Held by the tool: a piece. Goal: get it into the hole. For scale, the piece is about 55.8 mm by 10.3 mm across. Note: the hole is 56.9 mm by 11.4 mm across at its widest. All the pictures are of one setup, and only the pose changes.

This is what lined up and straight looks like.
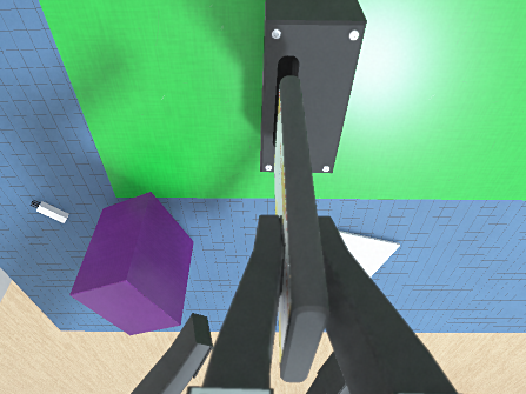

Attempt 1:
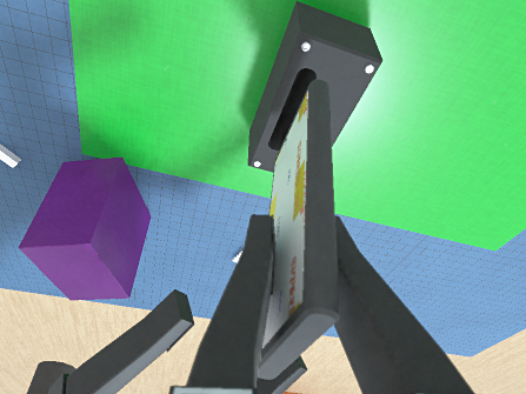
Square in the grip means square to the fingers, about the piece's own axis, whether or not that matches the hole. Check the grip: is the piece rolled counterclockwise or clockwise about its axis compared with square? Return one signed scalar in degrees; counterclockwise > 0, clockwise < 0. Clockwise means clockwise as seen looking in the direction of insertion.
-17
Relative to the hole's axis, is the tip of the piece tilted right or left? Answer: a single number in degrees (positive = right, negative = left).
4
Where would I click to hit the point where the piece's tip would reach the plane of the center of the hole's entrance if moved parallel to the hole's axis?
[297, 97]
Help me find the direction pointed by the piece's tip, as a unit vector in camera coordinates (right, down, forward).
[0.12, -0.77, 0.63]

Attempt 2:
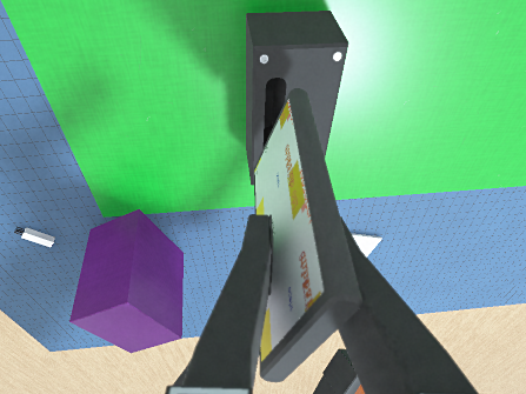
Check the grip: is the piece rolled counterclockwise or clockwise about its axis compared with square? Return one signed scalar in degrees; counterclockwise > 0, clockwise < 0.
-21
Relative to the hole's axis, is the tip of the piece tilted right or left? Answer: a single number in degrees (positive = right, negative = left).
3
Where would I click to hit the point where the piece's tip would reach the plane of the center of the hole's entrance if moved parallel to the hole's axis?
[274, 116]
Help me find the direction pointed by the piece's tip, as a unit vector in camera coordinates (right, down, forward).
[0.00, -0.73, 0.68]

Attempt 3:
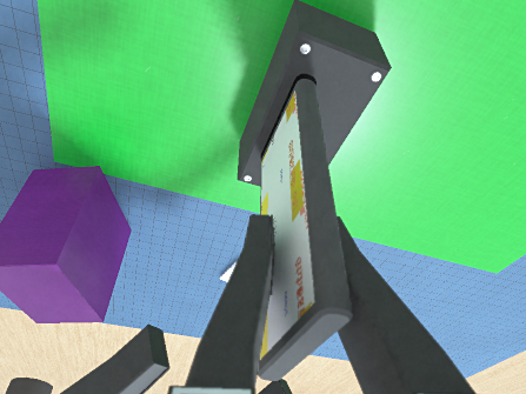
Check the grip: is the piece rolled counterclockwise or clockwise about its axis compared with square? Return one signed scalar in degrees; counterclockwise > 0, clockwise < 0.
-19
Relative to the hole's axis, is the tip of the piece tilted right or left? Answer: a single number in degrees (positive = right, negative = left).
0
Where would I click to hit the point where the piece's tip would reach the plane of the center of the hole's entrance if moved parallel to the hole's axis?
[285, 123]
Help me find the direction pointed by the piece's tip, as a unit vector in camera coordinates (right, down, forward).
[0.04, -0.78, 0.63]

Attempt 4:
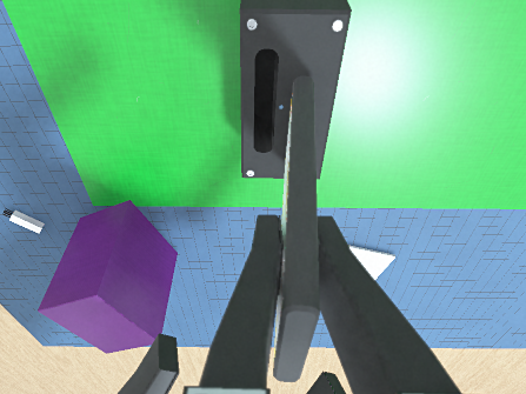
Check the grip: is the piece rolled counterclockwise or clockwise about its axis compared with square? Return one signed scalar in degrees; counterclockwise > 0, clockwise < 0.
0
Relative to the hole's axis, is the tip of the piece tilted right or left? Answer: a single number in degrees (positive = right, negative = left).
4
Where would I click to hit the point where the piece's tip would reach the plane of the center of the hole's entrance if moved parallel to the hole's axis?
[297, 123]
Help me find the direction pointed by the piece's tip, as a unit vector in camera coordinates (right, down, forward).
[0.10, -0.78, 0.62]

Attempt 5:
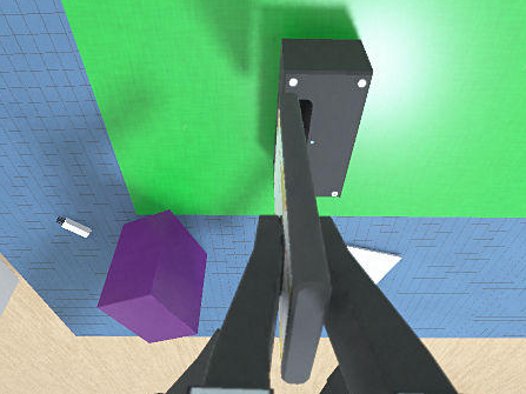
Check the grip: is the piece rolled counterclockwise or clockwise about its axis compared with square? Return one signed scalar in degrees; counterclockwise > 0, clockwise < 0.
0
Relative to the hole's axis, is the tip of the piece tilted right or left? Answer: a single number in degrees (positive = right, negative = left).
-1
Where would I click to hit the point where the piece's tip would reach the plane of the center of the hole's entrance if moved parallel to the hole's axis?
[283, 117]
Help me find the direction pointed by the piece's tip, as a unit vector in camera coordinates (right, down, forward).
[0.03, -0.70, 0.72]

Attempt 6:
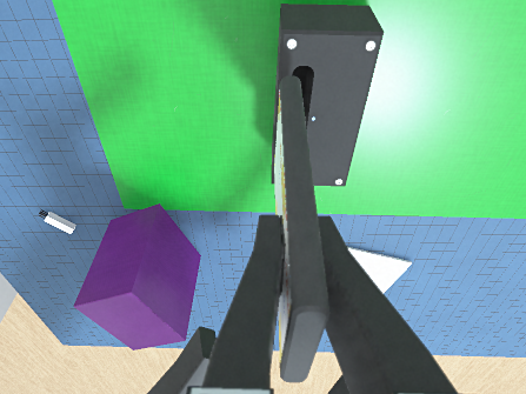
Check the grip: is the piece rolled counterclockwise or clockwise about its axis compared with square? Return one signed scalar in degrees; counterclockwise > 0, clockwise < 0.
0
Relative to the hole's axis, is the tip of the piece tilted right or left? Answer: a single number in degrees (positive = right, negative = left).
-1
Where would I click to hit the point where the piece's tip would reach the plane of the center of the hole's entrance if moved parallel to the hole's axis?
[285, 114]
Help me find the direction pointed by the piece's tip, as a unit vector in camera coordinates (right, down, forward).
[0.03, -0.78, 0.63]

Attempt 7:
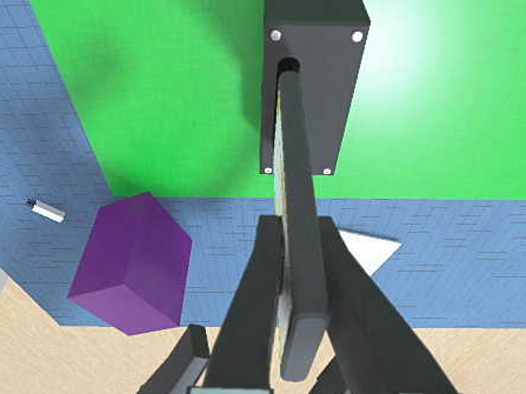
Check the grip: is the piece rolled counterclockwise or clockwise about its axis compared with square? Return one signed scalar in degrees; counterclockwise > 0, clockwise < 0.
0
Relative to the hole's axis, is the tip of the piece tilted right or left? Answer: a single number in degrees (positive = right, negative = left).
0
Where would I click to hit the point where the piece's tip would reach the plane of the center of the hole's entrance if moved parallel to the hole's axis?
[284, 109]
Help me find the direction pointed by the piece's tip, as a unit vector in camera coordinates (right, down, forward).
[0.02, -0.80, 0.60]
